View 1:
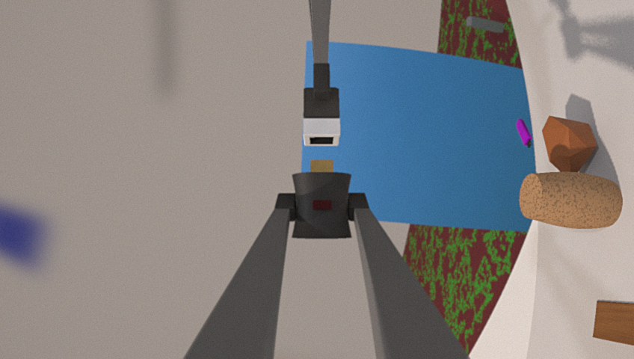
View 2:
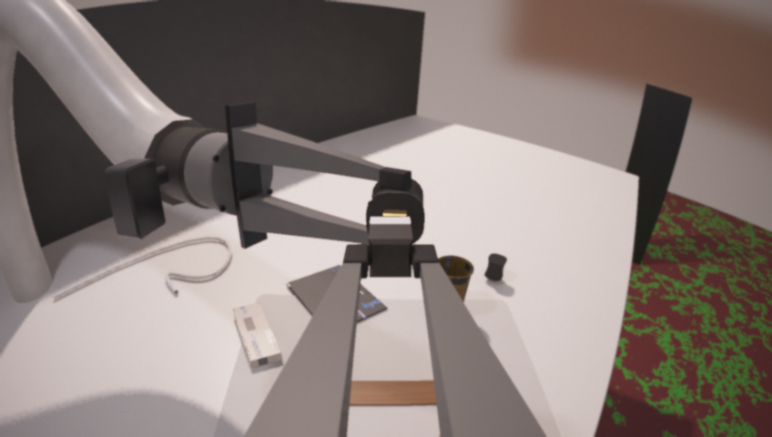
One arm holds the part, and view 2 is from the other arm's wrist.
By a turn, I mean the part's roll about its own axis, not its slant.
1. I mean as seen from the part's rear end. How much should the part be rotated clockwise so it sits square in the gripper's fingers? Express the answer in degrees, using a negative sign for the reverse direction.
0.0
